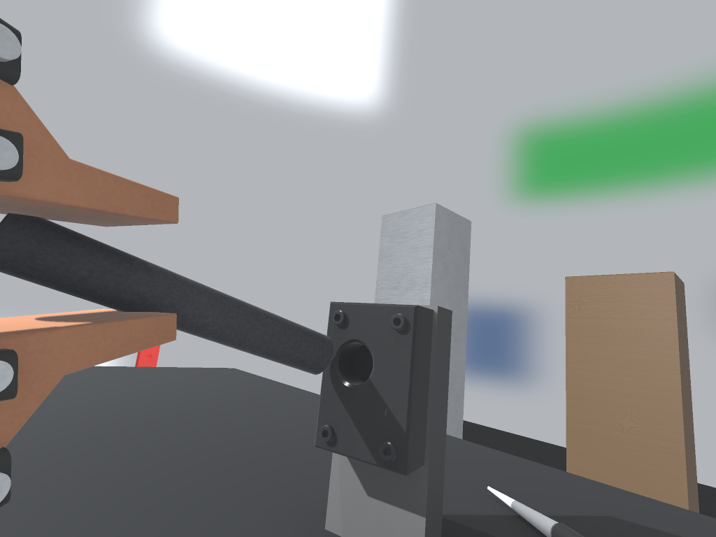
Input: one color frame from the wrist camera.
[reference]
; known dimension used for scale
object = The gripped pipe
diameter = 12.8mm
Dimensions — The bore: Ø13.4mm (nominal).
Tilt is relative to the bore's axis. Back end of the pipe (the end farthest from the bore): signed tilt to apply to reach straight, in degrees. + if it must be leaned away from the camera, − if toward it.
-15.2°
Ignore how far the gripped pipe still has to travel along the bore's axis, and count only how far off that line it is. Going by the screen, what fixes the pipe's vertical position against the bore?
Bring it lower
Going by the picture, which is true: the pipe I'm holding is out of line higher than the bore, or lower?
higher
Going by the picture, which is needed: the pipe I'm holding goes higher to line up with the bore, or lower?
lower
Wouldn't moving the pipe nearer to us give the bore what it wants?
Yes
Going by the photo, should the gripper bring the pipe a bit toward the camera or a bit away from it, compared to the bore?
A bit toward the camera, 8 mm.
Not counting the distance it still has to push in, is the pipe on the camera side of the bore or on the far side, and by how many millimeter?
On the far side, 8 mm.
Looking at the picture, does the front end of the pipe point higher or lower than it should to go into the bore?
lower
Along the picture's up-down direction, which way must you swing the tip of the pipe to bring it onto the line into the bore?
Upward
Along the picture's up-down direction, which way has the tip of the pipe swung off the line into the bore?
Downward
